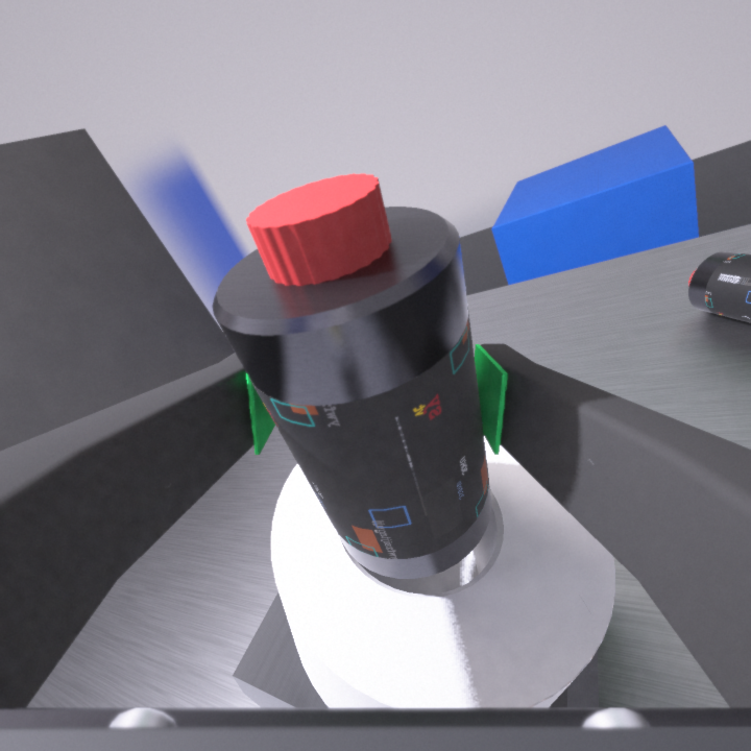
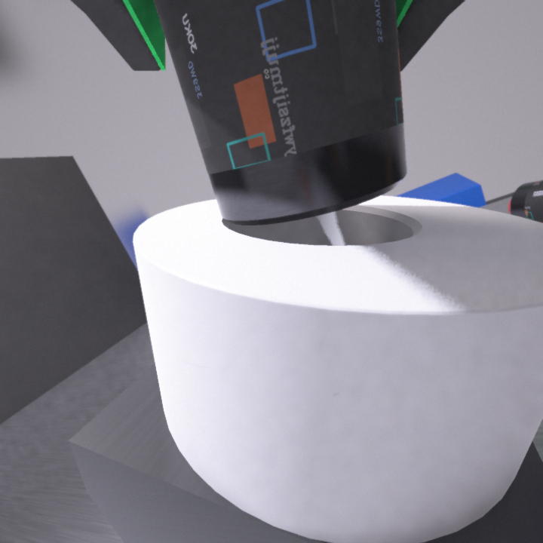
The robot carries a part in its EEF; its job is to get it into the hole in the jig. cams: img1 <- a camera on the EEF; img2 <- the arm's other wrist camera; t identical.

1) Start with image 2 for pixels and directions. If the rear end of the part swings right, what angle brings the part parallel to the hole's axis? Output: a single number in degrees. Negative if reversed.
14
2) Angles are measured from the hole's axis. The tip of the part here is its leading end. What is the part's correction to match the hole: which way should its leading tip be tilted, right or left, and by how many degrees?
Left, 14 degrees
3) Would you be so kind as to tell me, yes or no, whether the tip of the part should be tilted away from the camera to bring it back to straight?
No
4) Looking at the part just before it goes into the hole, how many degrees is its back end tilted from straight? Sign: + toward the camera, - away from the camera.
+2°
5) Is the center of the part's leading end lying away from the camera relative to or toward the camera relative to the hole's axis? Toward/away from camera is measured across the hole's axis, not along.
Toward
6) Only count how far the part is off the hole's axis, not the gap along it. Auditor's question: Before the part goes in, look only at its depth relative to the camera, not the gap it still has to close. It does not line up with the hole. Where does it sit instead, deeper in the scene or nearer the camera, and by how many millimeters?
Nearer the camera, 0.9 mm
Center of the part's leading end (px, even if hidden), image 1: [412, 504]
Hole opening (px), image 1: [419, 513]
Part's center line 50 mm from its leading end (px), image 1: [380, 406]
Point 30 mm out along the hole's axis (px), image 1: [425, 460]
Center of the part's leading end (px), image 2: [309, 197]
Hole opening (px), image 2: [317, 217]
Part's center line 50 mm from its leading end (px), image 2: [271, 1]
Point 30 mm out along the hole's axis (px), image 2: [324, 113]
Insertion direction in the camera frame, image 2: [0.00, 0.92, 0.39]
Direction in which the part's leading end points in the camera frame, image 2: [0.24, 0.89, 0.38]
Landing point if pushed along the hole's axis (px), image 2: [308, 218]
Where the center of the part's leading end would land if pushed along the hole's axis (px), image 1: [411, 514]
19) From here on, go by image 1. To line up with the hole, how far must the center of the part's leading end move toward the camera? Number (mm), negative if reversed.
-1.0
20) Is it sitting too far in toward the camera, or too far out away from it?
Too far in toward the camera
